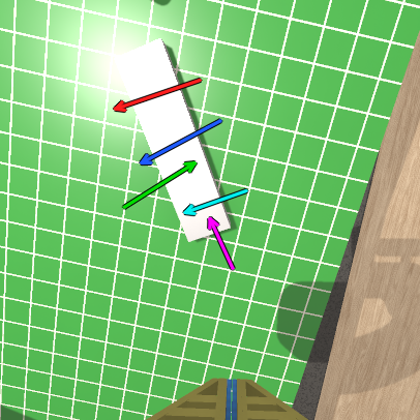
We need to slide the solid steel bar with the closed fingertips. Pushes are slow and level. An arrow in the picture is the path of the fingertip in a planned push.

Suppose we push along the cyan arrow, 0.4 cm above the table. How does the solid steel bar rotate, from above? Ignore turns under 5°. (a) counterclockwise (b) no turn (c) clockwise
c
